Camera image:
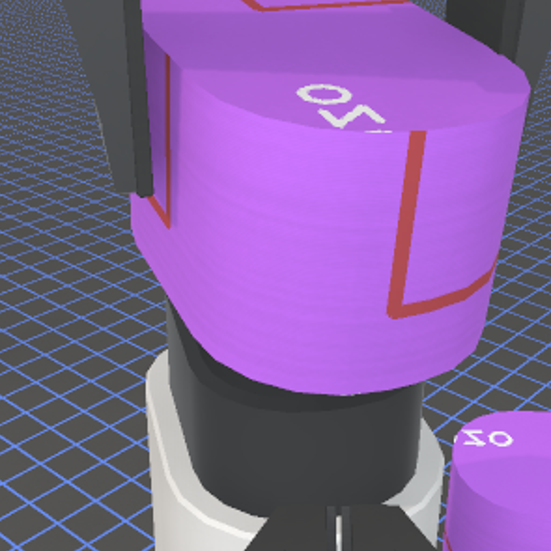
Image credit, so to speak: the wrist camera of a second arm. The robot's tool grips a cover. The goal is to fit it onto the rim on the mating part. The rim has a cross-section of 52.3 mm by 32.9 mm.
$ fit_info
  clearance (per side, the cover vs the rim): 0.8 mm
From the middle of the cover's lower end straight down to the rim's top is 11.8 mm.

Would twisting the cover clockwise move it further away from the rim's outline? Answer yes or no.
No

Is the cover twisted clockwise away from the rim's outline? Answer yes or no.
No

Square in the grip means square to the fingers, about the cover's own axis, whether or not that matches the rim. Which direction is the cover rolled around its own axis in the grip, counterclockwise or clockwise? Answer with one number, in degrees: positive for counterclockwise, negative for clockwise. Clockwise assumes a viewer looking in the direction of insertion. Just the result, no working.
10

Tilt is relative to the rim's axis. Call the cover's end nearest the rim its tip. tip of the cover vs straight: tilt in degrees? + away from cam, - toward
+5°

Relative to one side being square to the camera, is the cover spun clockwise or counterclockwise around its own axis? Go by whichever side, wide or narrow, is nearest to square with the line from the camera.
Counterclockwise

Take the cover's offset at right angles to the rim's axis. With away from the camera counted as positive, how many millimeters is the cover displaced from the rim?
-8.3 mm

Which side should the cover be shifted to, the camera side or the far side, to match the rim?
The far side, 8.3 mm.

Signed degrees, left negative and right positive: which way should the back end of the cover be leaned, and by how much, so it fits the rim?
-3°

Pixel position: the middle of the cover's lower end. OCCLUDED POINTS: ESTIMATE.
[298, 265]

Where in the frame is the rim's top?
[287, 313]

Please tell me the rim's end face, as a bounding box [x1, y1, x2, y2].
[165, 242, 424, 411]

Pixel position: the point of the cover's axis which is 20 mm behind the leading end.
[308, 126]

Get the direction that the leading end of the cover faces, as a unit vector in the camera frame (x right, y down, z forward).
[-0.08, 0.85, 0.53]

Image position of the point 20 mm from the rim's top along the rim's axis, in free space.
[289, 185]

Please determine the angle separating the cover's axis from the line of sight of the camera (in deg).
59 degrees

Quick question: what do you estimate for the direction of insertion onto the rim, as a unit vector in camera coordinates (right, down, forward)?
[-0.03, 0.89, 0.45]

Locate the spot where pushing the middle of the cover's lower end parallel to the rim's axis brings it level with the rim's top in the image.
[297, 341]
